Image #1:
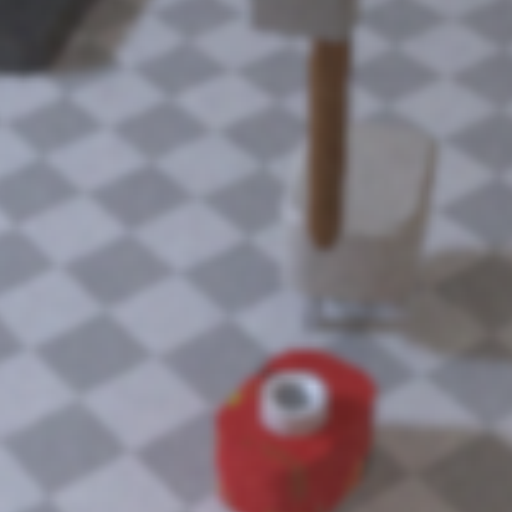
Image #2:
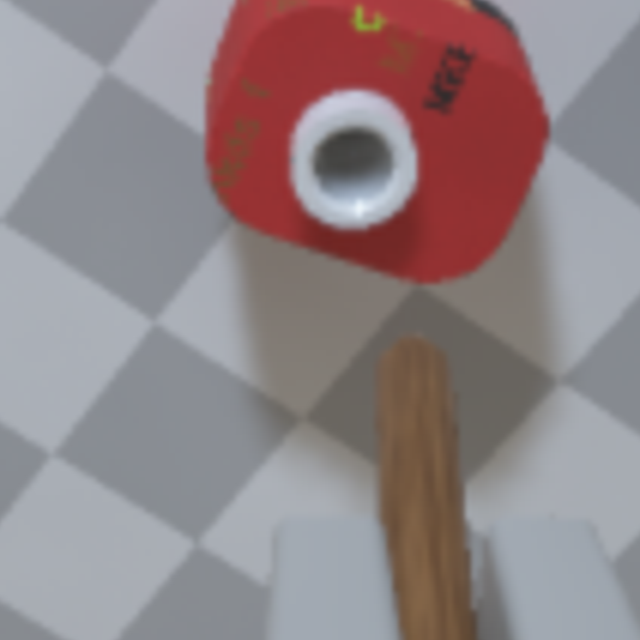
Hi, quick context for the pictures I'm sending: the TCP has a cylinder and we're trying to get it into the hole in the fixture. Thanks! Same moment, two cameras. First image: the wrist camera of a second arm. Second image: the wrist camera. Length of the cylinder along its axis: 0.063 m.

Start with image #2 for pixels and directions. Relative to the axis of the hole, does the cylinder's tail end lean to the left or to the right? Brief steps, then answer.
Tip at [411, 354]
50 mm back along its center line: [428, 621]
If it were straight, that would be at [457, 621]
The difference has a component of 28.3 px to the left
At about 12.12 px/mm, that's 28.3 / 12.12 = 2.3 mm
Its tail end leans asin(2.3 / 50) = 3° that way, so its tip points to the right
Final answer: left
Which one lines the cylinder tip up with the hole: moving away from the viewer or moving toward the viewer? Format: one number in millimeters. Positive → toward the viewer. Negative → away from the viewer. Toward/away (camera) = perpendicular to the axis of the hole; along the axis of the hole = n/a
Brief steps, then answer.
Image #2: tip at [411, 354], hole at [354, 169]
Image #1: tip at [324, 244], hole at [294, 394]
Let g be the gap along the axis, d the offset away from image #2's camera, and s the offset to the right in image #2
s ≈ 3.0 mm
In image #2 it looks 19.4 mm out along the axis: 0.37 g + 0.93 d - 0.01 s = 19.4
In image #1 it looks 30.3 mm out along the axis: 0.73 g - 0.05 d + 0.69 s = 30.3
Solving: g = 39.0 mm, d = 5.4 mm
Final answer: 5.4
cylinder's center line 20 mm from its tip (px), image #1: [327, 160]
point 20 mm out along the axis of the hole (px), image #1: [295, 326]
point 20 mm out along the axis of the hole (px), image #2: [364, 237]
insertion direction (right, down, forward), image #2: [0.04, -0.55, 0.83]
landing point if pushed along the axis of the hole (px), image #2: [386, 206]
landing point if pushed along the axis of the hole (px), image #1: [317, 386]
